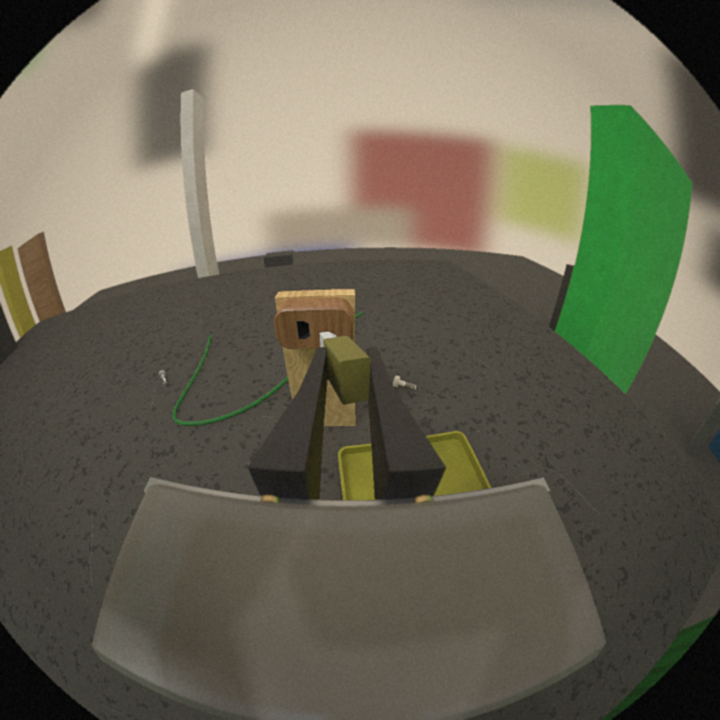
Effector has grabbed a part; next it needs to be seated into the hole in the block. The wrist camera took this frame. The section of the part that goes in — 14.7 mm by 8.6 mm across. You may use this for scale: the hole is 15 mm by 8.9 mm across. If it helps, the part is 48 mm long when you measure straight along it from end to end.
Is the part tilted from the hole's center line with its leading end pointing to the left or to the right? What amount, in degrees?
Left, 14 degrees
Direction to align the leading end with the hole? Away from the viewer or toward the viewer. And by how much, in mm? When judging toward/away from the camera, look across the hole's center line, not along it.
Away, 21 mm
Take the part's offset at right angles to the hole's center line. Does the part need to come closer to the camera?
No.
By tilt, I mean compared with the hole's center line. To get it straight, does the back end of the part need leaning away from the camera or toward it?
Away from the camera
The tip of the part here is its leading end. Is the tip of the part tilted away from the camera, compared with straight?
Yes
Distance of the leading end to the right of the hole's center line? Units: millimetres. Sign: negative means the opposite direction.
17
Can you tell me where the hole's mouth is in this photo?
(303, 330)
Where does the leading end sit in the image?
(327, 344)
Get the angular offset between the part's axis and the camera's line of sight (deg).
23 degrees
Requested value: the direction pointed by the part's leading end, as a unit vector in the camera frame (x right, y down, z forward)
[-0.33, -0.37, 0.87]
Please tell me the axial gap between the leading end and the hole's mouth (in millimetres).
47 mm
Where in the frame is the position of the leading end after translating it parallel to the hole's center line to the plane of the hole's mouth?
(332, 309)
